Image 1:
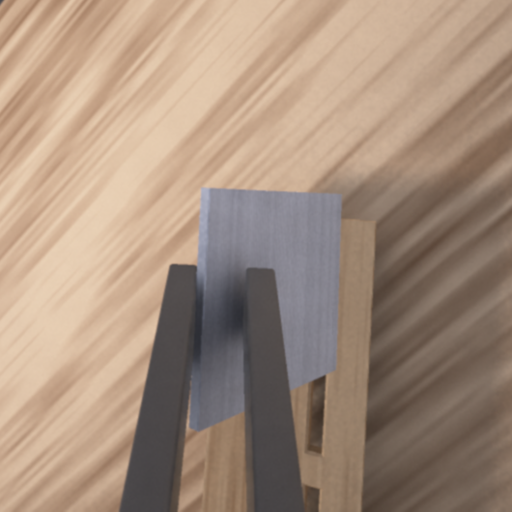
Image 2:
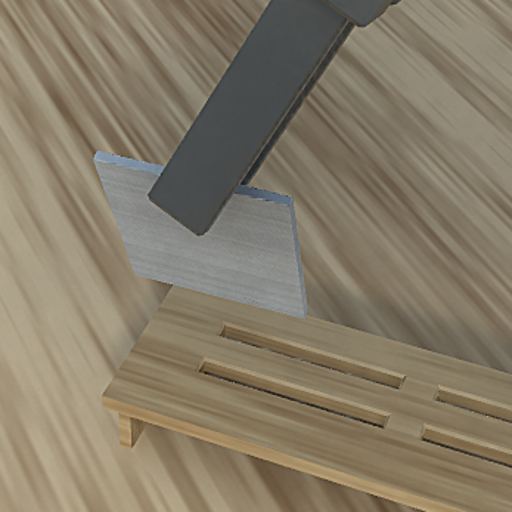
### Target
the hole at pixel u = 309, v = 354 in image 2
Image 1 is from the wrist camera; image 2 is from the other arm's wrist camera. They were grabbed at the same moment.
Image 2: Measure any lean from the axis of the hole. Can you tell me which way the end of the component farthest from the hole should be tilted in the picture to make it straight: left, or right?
Right
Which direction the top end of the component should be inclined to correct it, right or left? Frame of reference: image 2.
It should be inclined to the right.
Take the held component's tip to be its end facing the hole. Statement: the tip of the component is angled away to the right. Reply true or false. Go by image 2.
true
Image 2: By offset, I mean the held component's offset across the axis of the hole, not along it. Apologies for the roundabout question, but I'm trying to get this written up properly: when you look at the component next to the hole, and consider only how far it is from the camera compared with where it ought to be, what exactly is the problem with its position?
It's too far from the camera
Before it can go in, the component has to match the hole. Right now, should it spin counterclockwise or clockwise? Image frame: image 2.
clockwise
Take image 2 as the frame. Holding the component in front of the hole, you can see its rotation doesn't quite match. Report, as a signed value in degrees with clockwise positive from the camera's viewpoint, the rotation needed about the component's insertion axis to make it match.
+2 degrees
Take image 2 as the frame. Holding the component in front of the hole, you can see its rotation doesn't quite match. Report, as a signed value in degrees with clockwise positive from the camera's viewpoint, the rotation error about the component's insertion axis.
-2 degrees
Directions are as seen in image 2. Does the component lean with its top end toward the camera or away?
toward
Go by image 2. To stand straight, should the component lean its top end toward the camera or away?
away
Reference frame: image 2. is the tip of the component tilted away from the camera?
yes
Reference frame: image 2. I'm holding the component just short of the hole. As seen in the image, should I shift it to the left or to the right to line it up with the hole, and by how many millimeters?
To the right, 21.4 mm
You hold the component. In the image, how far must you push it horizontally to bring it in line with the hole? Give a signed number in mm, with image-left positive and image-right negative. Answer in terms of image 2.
-21.4 mm
